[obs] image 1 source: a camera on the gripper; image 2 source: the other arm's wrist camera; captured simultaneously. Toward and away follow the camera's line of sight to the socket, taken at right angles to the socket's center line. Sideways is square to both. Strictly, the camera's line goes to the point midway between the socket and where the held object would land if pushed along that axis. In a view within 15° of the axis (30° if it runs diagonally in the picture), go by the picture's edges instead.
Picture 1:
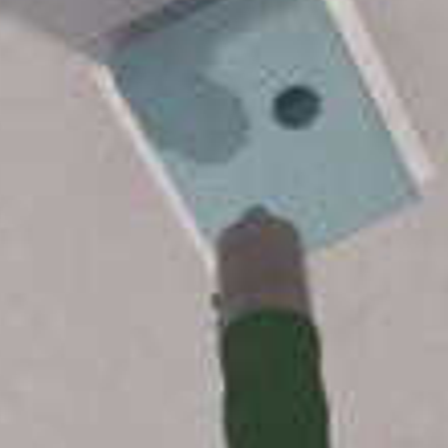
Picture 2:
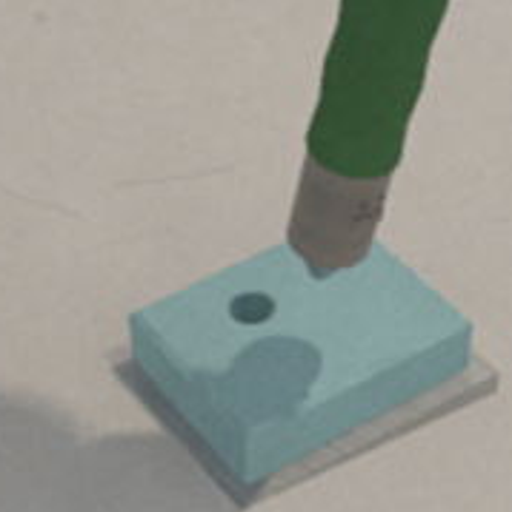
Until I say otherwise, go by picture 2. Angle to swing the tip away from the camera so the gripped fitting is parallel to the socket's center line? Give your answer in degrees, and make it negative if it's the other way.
-3

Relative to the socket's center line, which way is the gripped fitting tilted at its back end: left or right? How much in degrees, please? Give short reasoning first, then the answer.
Tip at [319, 272]
30 mm back along its center line: [372, 77]
If it were straight, that would be at [322, 64]
The difference has a component of 49.8 px right
At about 9.59 px/mm, that's 49.8 / 9.59 = 5.2 mm
Its back end leans asin(5.2 / 30) = 10° that way, so its tip points left
Answer: right, 10°

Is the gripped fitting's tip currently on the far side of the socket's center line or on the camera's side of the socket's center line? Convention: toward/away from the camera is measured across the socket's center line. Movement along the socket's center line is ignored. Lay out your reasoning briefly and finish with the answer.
Picture 2: tip at [319, 272], socket at [251, 306]
Picture 1: tip at [255, 212], socket at [296, 107]
Let g be the gap along the axis, d the offset away from picture 2's camera, and s the offset to the right in picture 2
s ≈ 8.3 mm
In picture 2 it looks 3.8 mm out along the axis: 0.72 g + 0.7 d - 0.02 s = 3.8
In picture 1 it looks -8.7 mm across the axis (right is positive): 0.87 d - 0.49 s = -8.7
Solving: g = 10.7 mm, d = -5.3 mm
Answer: camera's side

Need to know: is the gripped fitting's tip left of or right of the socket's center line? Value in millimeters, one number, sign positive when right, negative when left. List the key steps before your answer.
Tip at [319, 272], socket at [251, 306]
Gap along the axis ≈ 10.7 mm
Pushed straight in, it lands at [318, 336]
Its miss has a component of 66.8 px right
Scale that way ≈ 8.09 px/mm
Offset = 66.8 / 8.09 = 8.3 mm
Answer: 8.3
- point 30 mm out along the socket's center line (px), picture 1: [351, 248]
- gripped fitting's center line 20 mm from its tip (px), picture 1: [268, 340]
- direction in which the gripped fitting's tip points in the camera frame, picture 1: [0.06, -0.51, 0.86]
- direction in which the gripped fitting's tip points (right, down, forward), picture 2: [-0.13, 0.64, 0.76]
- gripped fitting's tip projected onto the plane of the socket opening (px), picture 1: [241, 165]

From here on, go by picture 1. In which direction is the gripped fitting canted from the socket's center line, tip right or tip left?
right

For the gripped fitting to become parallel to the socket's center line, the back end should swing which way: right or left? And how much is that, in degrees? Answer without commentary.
right, 7°

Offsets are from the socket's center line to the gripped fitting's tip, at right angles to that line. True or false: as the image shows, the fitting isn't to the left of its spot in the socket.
False

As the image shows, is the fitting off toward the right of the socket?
No

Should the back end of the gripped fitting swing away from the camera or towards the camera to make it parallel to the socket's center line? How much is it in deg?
towards, 7°

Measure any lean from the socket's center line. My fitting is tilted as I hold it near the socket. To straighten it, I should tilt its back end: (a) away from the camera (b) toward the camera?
b
